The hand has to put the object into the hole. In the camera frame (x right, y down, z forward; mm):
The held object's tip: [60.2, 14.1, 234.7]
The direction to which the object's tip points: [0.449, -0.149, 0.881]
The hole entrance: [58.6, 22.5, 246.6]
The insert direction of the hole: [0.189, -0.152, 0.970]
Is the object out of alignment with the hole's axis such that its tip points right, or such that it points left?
Right
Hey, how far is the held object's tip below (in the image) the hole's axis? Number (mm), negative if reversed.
-10
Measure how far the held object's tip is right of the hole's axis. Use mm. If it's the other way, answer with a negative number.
4
